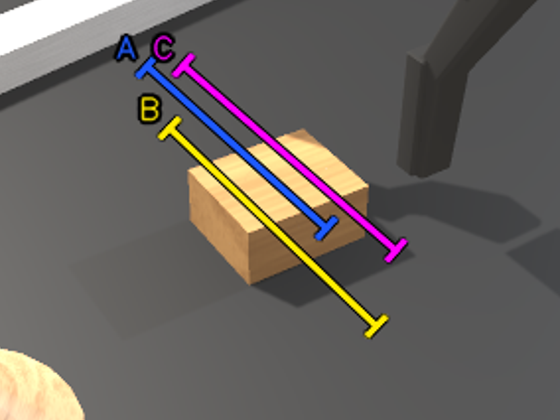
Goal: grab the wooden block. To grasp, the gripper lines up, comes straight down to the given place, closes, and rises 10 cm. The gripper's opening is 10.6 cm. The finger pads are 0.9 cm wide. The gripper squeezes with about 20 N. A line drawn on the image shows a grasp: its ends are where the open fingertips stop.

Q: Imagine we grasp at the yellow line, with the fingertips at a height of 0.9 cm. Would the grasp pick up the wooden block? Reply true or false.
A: true
